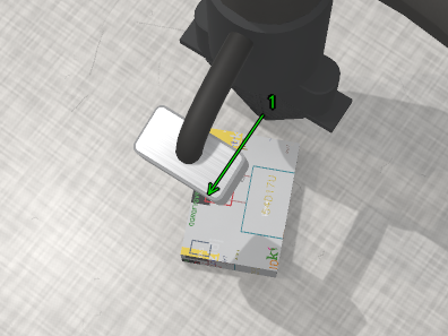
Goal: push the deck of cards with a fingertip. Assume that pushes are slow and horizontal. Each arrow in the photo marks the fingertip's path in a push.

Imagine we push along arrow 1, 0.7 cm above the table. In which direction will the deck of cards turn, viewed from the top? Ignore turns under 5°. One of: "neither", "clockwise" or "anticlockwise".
anticlockwise
